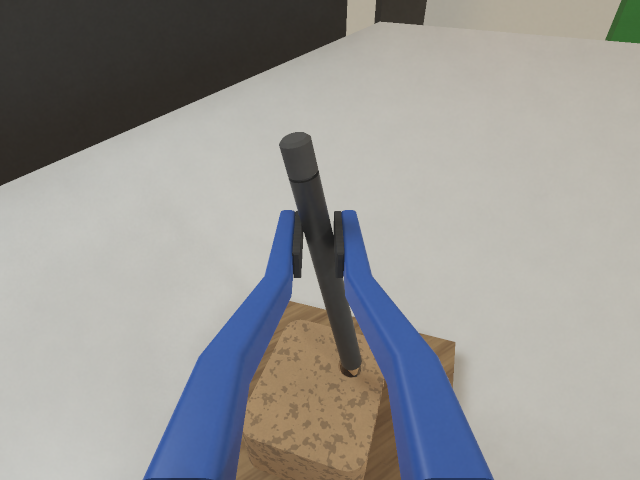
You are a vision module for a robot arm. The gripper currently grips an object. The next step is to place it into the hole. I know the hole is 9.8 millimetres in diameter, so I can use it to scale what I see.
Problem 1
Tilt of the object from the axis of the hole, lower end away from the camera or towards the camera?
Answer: away

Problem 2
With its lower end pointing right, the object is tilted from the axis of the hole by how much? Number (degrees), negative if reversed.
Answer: 11

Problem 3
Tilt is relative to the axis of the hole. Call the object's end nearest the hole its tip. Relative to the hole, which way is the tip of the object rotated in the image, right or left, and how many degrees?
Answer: Right, 11 degrees

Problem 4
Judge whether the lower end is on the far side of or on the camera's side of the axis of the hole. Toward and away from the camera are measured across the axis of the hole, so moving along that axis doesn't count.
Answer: camera's side

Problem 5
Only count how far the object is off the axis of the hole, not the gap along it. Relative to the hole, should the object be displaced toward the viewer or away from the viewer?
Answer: Away from the viewer
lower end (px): (355, 376)
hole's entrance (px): (350, 366)
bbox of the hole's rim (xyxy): [340, 357, 361, 376]
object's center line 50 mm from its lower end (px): (336, 301)
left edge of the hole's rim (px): (340, 365)
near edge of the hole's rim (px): (349, 376)
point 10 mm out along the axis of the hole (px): (351, 353)
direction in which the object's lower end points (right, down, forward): [0.20, 0.77, 0.60]
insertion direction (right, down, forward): [0.00, 0.79, 0.61]

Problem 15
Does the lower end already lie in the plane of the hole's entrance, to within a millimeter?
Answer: yes
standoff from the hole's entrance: 0.2 mm
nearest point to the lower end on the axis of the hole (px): (350, 366)
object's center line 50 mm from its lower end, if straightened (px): (363, 298)
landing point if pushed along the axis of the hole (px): (355, 376)
